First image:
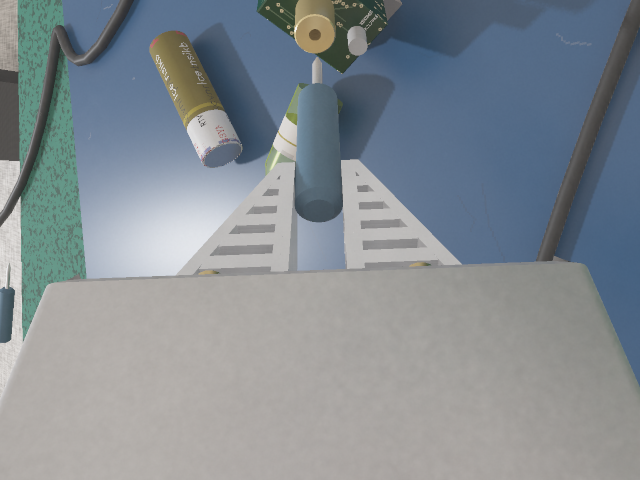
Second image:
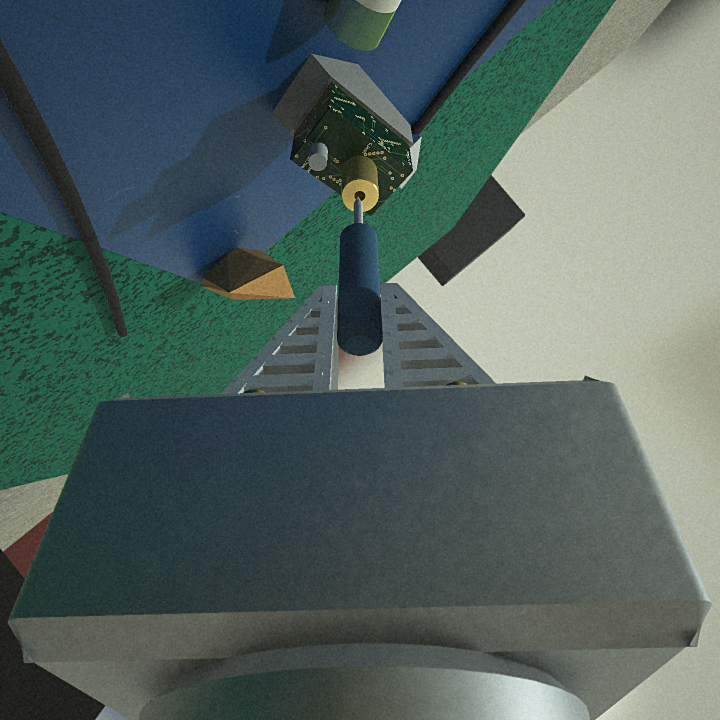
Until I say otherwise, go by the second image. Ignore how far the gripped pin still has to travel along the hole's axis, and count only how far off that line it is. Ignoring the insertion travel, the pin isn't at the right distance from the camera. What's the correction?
Move it farther from the camera.
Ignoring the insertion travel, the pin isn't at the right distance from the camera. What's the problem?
It's too close to the camera.
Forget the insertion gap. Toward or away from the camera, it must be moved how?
Away from the camera
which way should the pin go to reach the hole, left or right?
right
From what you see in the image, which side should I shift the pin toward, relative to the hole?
The right
